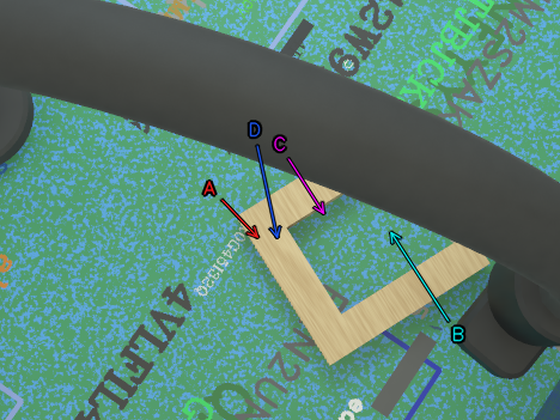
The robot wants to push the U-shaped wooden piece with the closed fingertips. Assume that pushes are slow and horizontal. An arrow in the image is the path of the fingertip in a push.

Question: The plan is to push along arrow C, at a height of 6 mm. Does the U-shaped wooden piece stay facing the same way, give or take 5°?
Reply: Yes.
